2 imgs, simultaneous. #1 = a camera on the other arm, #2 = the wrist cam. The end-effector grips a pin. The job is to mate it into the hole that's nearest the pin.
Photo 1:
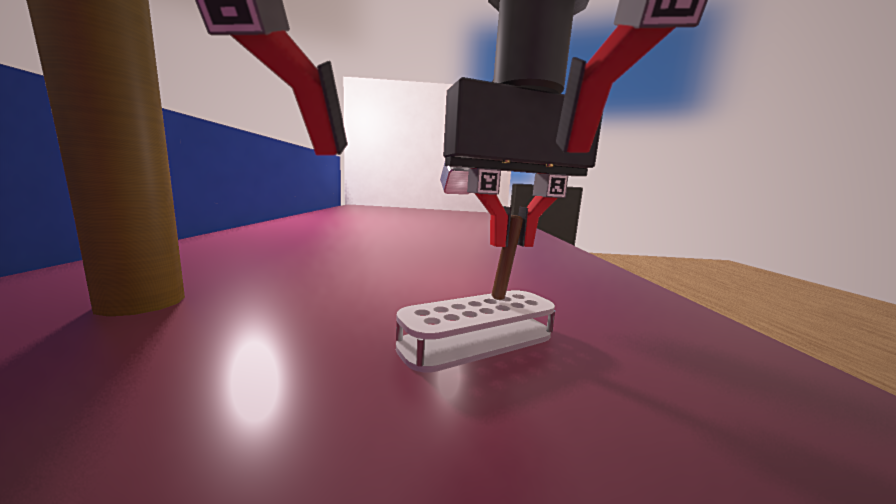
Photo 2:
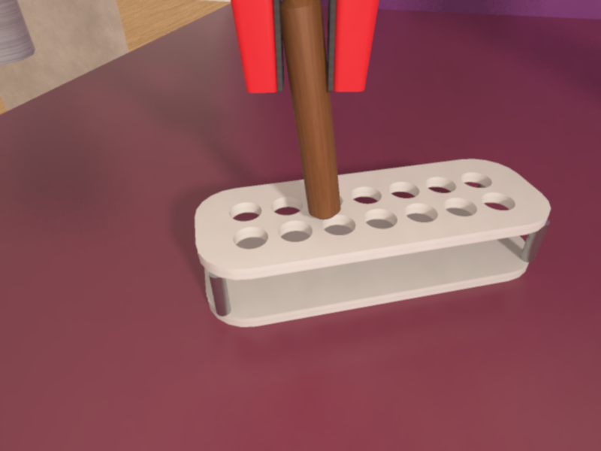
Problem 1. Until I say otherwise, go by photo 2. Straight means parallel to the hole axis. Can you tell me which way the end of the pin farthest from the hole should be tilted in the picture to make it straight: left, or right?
Right
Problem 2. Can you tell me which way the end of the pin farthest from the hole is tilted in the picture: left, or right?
Left
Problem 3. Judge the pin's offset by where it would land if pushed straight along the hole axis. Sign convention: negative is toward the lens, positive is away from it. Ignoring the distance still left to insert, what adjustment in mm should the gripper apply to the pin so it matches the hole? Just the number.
-2
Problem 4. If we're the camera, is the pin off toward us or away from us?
away from us
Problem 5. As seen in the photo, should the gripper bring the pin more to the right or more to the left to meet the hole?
It should bring it more to the right.
